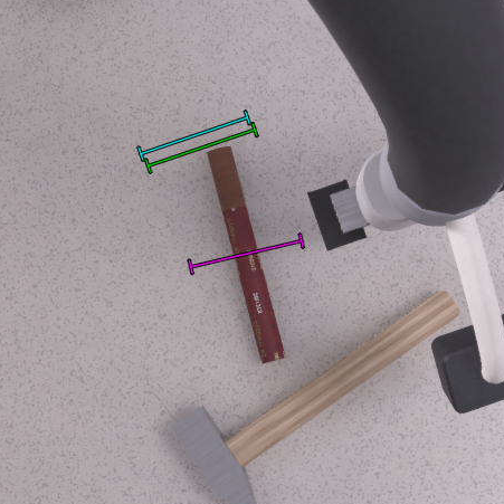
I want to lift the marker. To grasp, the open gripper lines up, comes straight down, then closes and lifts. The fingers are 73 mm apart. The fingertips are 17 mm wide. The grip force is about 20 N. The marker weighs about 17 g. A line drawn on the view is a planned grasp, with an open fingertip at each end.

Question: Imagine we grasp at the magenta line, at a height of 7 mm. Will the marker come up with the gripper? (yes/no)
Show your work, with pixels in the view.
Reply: Open fingertips: (190, 266) and (301, 240)
Way in: clear.
The fingers overlap it by 10 mm from their tips.
Width at the pads: 15 mm
Once gripped, the pads press on it head-on.
Weight: about 17 g
Center of mass: (246, 254), 0 mm horizontally from the middle of where it's gripped
The pads can hold that.
Answer: yes
